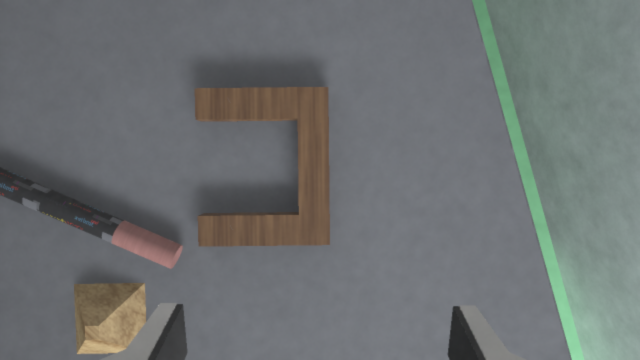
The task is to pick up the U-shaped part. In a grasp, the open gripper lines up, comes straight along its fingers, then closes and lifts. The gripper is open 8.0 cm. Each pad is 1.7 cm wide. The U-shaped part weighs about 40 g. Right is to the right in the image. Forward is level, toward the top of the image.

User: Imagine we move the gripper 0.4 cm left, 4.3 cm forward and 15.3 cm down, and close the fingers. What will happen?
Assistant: It's held firmly, and lifts cleanly.
